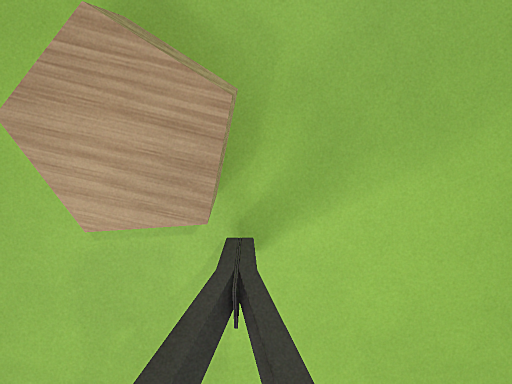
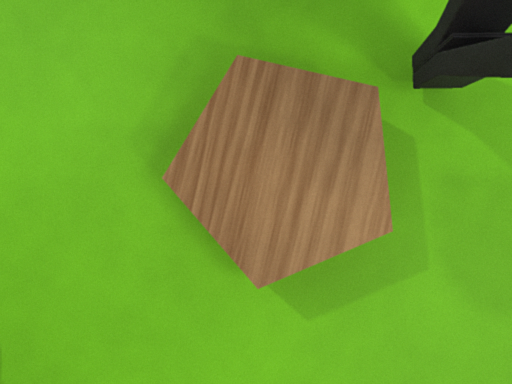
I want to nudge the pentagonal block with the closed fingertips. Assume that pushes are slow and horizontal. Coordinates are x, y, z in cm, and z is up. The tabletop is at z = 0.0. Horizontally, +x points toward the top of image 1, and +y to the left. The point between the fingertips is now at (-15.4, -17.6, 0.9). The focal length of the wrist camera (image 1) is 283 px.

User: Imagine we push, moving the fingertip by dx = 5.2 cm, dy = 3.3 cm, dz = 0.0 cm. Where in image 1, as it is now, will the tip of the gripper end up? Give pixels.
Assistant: (164, 159)

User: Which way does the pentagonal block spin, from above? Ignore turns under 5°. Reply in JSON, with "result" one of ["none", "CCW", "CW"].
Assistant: {"result": "none"}

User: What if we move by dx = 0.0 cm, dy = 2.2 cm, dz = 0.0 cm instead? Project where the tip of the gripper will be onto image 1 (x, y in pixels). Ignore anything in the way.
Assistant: (197, 253)
